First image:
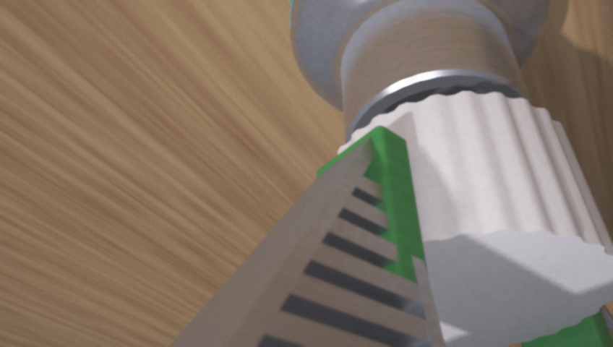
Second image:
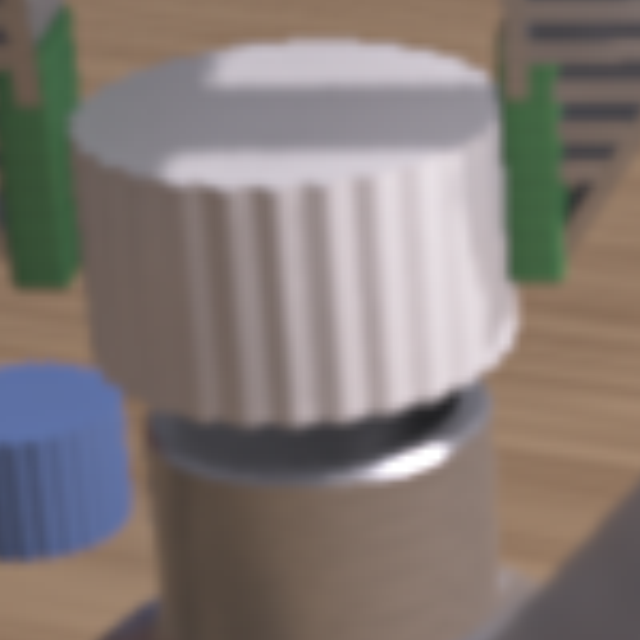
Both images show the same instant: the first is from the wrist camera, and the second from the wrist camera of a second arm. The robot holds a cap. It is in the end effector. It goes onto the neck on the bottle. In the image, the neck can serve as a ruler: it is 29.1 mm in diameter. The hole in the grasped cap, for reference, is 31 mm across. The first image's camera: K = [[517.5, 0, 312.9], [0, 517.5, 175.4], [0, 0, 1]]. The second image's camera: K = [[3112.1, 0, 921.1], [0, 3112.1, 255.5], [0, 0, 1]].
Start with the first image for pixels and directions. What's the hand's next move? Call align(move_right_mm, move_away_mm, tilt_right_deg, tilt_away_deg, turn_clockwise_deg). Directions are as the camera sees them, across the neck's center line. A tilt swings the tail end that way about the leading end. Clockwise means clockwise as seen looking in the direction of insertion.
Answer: align(0.2, -0.9, 0, 0, 0)
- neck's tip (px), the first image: (438, 144)
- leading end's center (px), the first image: (444, 178)
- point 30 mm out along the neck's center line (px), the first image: (478, 331)
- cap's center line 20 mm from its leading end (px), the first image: (471, 303)
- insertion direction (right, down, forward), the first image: [-0.01, -0.79, 0.62]
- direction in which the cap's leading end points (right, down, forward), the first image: [-0.01, -0.79, 0.62]
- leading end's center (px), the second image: (306, 335)
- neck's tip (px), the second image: (318, 403)
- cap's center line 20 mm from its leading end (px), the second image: (289, 111)
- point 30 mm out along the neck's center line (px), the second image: (294, 67)
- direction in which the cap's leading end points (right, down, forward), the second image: [-0.01, 0.92, 0.38]
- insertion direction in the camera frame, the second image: [-0.01, 0.93, 0.38]
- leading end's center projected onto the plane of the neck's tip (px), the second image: (311, 400)
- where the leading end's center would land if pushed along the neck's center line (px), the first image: (438, 148)
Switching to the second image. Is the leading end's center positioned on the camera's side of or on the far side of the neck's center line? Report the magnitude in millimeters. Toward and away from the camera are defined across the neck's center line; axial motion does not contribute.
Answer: far side, 0.8 mm
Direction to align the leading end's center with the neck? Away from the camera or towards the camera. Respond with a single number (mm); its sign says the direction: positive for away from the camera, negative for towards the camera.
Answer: -0.8
